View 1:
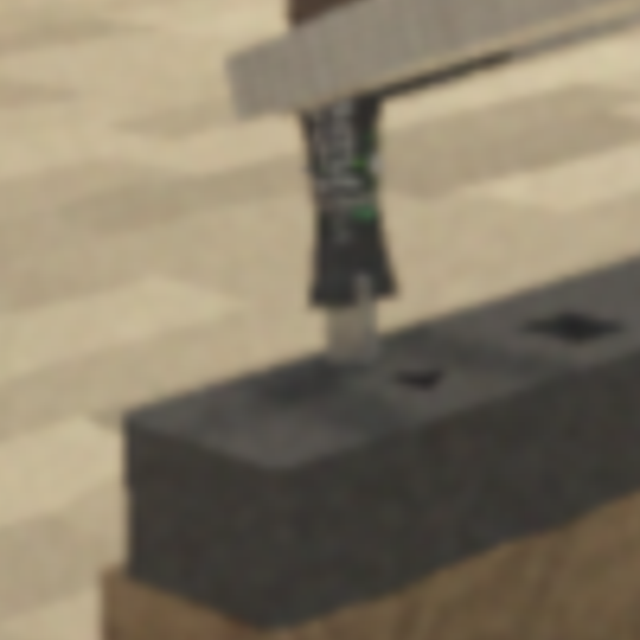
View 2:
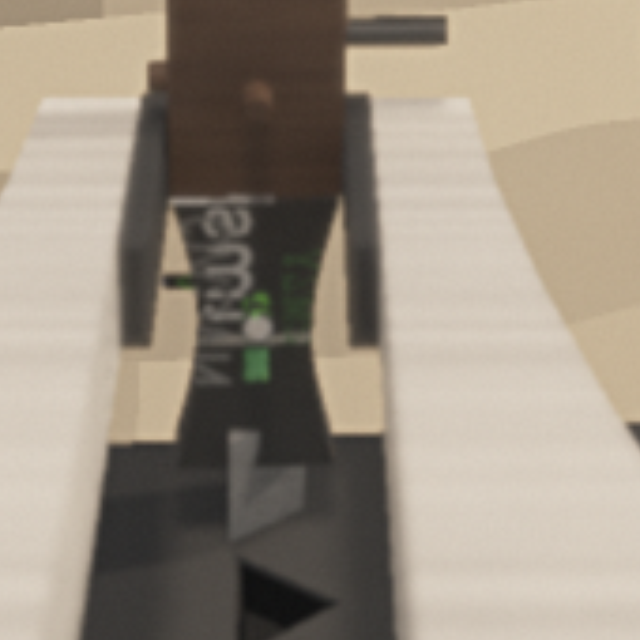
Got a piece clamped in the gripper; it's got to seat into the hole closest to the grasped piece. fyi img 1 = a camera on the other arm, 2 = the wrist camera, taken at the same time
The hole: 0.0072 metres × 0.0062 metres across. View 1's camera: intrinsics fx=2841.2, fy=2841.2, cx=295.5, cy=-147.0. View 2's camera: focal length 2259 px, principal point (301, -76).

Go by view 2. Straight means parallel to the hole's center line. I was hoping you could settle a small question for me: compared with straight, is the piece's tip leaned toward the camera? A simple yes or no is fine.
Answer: Yes
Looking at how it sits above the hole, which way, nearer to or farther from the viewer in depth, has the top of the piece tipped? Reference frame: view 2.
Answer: Away from the viewer
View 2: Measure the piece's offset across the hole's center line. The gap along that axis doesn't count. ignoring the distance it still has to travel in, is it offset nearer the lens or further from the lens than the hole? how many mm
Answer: further from the lens, 7.3 mm
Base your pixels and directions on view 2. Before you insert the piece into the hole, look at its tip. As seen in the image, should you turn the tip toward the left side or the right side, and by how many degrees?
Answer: The right side, 5 degrees
